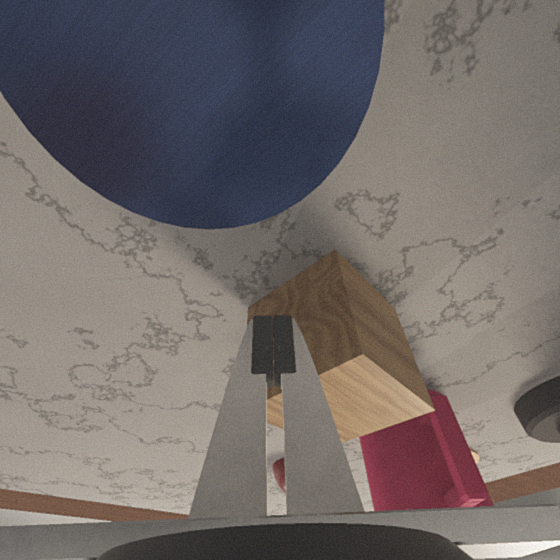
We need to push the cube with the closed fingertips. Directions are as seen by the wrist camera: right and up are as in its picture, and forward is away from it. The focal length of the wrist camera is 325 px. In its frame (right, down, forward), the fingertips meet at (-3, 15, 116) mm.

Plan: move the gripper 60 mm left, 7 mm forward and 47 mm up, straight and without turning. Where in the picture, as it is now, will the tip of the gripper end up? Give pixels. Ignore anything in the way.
(114, 197)

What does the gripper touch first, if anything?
Nothing
